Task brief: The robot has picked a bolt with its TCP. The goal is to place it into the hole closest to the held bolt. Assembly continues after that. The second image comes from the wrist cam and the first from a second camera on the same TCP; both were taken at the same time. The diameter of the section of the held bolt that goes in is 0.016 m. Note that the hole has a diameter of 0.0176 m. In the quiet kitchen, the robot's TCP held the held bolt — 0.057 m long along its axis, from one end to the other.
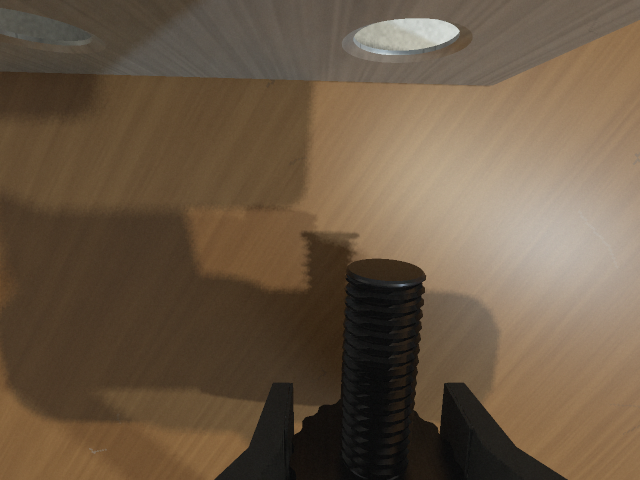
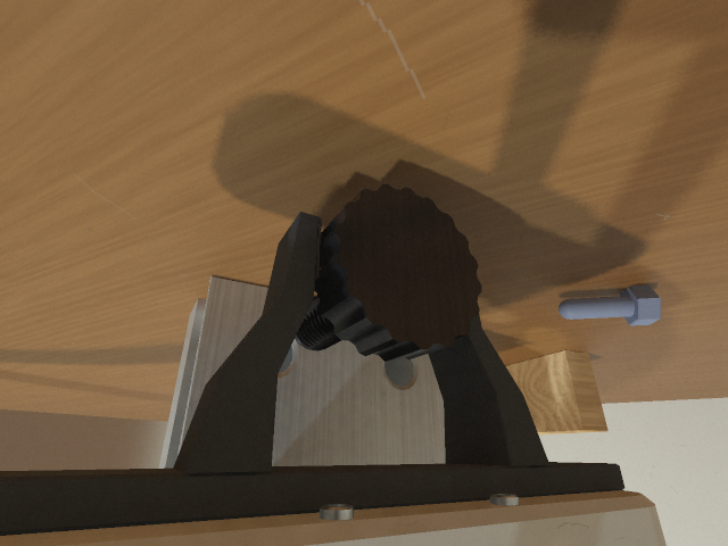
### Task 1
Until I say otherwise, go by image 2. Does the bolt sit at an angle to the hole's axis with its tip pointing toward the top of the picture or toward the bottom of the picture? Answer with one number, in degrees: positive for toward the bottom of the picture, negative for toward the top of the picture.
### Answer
0
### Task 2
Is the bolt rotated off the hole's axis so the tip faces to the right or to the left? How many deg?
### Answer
right, 1°
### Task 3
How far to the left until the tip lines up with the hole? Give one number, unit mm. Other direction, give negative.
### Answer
0.6
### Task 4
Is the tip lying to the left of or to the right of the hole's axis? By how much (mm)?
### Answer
right, 0.6 mm
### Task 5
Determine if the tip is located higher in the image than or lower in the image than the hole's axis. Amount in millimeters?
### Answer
lower, 0.3 mm
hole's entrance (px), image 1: (404, 44)
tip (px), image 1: (385, 268)
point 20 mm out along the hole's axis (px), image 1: (395, 163)
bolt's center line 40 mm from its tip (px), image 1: (374, 439)
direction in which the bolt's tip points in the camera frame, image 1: [0.02, -0.98, -0.22]
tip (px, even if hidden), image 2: (313, 328)
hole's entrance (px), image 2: (274, 352)
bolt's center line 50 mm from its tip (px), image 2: (397, 273)
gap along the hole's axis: 40.2 mm
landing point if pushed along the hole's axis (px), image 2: (275, 352)
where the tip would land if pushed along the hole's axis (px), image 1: (401, 43)
